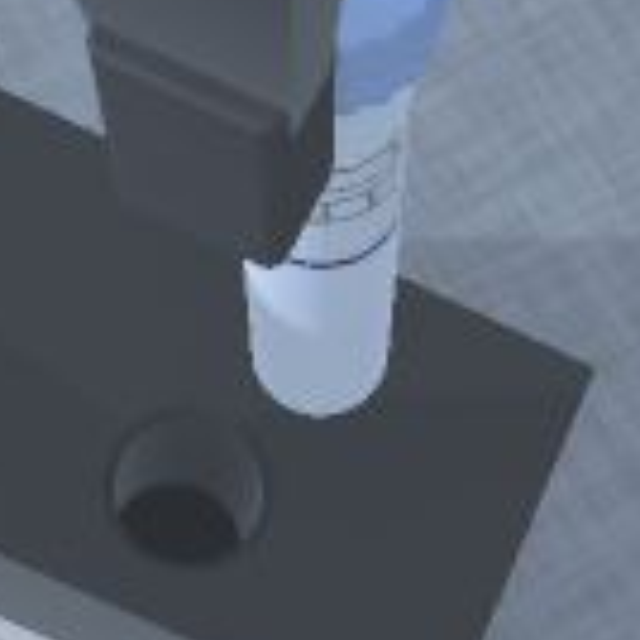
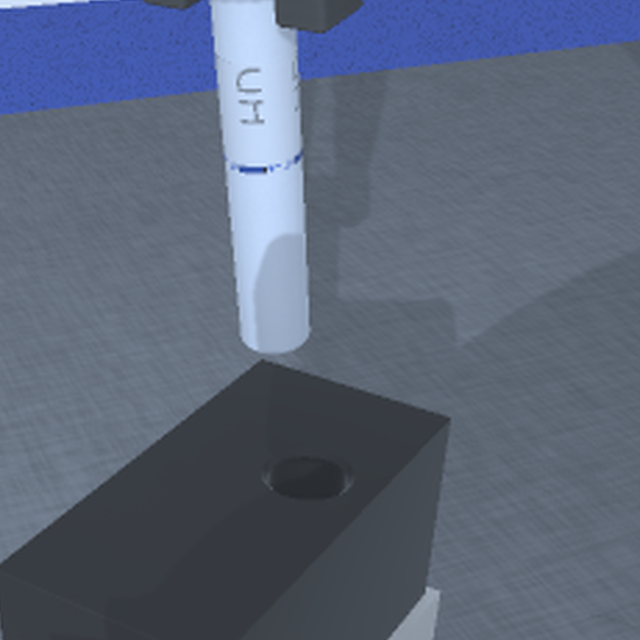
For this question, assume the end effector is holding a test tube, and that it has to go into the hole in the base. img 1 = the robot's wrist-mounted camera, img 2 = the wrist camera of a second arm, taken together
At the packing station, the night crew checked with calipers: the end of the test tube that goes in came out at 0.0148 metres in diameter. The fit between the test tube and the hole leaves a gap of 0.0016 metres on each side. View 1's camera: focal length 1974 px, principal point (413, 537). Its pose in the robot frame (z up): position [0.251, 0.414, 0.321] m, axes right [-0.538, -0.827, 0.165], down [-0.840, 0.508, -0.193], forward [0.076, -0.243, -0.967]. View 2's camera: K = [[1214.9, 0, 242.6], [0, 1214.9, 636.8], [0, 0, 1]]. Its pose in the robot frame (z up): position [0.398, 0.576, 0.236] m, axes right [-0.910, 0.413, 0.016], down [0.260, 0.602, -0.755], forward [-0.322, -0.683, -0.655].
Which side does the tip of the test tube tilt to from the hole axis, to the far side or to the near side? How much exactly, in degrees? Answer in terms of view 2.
6° to the far side
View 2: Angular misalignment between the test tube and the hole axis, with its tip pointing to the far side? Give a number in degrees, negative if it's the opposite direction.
6
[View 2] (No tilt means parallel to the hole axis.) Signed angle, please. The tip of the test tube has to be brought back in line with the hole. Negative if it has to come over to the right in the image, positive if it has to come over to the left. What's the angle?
5°
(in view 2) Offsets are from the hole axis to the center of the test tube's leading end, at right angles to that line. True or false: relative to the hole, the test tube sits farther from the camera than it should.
True
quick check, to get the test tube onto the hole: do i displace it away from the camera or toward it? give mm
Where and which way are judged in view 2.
toward the camera, 14 mm
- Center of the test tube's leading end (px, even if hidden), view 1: (319, 354)
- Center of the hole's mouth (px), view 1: (189, 488)
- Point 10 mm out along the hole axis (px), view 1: (194, 469)
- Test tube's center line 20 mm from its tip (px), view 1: (320, 282)
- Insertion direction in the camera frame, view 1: [-0.17, 0.19, 0.97]
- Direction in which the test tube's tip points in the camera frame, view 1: [-0.05, 0.27, 0.96]
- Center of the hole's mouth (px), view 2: (307, 473)
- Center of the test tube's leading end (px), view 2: (275, 336)
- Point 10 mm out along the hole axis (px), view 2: (310, 434)
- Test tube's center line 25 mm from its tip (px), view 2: (268, 230)
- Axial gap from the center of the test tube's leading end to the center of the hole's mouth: 26 mm
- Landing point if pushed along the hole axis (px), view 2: (271, 439)
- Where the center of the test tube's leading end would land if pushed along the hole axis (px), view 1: (294, 414)
